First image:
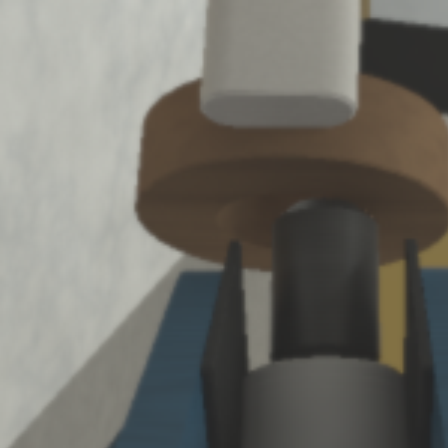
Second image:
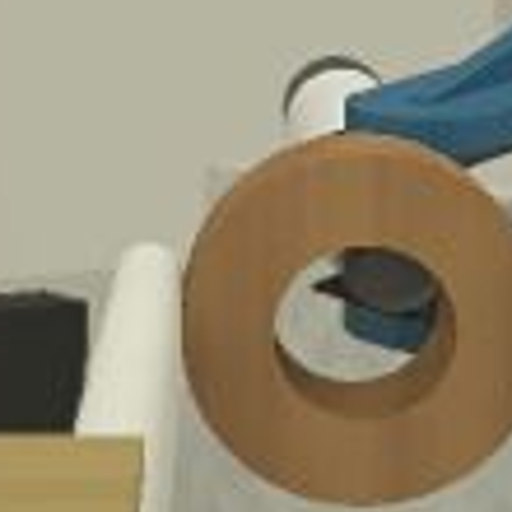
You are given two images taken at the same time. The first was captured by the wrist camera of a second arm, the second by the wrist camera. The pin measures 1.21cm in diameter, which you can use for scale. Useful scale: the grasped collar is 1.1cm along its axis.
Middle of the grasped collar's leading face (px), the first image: (295, 223)
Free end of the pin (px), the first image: (325, 212)
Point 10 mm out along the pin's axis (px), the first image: (325, 134)
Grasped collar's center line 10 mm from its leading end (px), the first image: (297, 147)
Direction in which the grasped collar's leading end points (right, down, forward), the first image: [-0.01, 0.93, -0.36]
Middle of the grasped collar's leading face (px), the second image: (354, 300)
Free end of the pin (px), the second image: (397, 265)
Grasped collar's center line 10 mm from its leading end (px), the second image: (365, 332)
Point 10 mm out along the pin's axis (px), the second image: (410, 297)
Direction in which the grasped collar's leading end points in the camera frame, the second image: [-0.02, -0.17, 0.98]
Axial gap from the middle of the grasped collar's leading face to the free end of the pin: 1 mm
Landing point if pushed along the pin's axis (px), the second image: (353, 298)
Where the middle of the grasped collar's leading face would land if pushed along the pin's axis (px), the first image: (294, 228)

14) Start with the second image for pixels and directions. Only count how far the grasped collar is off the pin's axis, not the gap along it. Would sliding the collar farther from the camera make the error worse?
Yes

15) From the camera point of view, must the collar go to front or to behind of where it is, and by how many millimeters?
To front, 2 mm

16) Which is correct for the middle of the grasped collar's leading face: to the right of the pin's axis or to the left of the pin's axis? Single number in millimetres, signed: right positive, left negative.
-6

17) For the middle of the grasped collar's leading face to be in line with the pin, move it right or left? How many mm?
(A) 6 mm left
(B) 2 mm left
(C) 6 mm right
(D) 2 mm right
C
